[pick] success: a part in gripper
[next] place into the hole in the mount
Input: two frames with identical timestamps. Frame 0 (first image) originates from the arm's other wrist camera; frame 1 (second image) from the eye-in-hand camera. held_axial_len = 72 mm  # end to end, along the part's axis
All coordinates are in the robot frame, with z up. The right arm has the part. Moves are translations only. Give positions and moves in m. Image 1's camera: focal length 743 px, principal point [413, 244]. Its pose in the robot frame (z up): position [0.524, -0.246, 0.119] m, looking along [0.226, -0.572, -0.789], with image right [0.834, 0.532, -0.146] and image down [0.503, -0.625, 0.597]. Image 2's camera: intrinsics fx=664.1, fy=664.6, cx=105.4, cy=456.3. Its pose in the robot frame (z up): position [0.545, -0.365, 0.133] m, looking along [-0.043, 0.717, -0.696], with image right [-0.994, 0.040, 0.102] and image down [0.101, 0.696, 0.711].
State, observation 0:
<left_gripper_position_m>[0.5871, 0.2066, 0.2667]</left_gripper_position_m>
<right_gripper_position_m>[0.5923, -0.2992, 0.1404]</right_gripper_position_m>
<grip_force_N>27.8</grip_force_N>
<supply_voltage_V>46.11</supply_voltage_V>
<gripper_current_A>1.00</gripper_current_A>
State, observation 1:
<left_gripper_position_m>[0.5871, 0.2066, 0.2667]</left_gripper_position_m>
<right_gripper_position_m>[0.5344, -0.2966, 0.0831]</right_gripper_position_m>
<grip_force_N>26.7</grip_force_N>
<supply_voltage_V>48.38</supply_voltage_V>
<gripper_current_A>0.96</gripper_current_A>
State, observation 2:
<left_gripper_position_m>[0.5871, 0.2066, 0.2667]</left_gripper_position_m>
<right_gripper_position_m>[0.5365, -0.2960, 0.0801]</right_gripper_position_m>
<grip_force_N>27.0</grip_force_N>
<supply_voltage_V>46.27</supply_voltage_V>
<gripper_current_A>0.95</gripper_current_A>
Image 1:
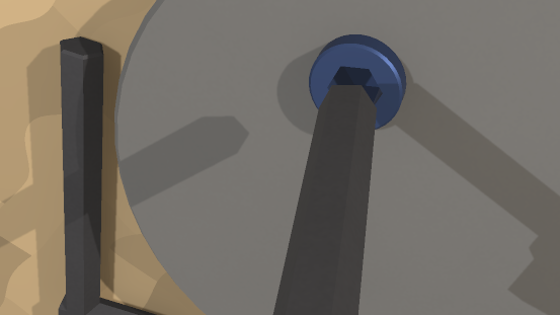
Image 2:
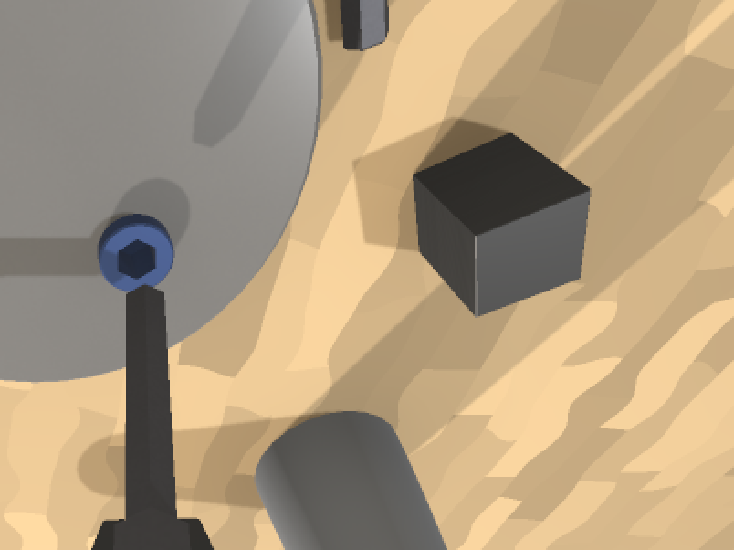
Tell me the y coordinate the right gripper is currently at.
-0.2960 m

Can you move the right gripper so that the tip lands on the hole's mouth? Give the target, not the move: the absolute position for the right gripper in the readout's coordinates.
[0.5367, -0.2987, 0.0701]
